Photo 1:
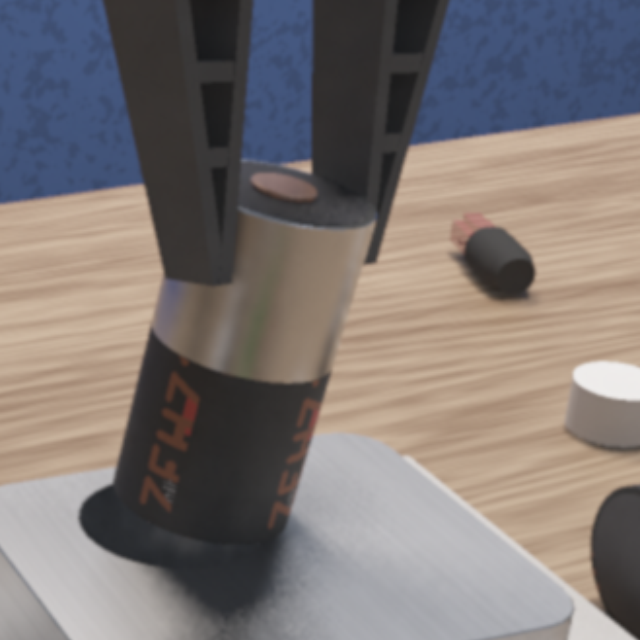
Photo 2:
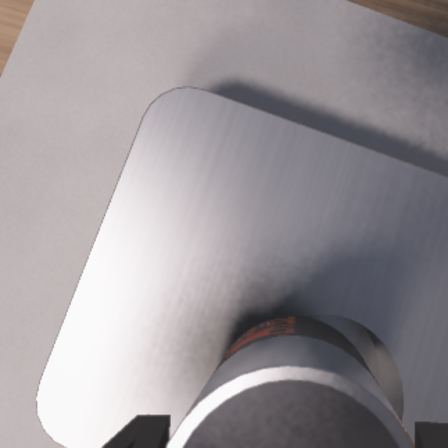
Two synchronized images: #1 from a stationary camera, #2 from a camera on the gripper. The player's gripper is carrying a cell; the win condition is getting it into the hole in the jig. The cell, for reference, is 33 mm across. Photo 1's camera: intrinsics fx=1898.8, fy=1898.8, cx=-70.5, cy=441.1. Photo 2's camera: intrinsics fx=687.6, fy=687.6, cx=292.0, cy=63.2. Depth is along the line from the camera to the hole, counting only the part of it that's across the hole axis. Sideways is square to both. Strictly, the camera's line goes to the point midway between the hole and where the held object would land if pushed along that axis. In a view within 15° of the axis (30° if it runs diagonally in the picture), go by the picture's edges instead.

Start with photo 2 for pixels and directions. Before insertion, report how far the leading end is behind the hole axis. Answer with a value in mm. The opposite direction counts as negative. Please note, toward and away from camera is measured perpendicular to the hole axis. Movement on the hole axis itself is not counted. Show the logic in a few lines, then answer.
Photo 2: leading end at (292, 402), hole at (322, 402)
Photo 1: leading end at (199, 500), hole at (171, 520)
Let g be the gap along the axis, d the offset away from photo 2's camera, and s the offset to the right in photo 2
s ≈ -5.4 mm
In photo 2 it looks -2.9 mm out along the axis: 0.32 g + 0.95 d + 0.05 s = -2.9
In photo 1 it looks 4.2 mm out along the axis: 0.87 g + 0.13 d - 0.47 s = 4.2
Solving: g = 2.4 mm, d = -3.6 mm
=> -3.6

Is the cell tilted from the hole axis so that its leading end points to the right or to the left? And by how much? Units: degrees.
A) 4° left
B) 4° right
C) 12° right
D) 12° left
B

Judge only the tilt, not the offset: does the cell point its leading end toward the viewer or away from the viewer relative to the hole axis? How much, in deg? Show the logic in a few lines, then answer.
If it were straight, the cell would be seen about 18° from end-on
It's seen about 11° from end-on
Its back end leans 18 - 11 = 7° toward the viewer, so its leading end points away from the viewer
=> 7° away

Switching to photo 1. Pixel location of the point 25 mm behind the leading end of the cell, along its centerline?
(232, 379)

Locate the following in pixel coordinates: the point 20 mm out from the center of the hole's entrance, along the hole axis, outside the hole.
(179, 424)

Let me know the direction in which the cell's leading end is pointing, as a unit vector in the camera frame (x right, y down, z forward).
[-0.17, 0.88, 0.44]

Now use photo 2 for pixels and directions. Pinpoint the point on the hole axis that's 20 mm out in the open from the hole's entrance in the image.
(341, 437)

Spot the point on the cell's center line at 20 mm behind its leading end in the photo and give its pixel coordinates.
(292, 428)

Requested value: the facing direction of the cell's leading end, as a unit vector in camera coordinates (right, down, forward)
[0.01, 0.26, 0.97]

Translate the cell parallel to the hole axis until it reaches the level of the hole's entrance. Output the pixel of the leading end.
(291, 399)

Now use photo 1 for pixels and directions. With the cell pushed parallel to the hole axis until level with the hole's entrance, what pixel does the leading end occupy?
(198, 512)

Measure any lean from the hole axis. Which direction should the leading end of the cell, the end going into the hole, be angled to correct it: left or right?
right
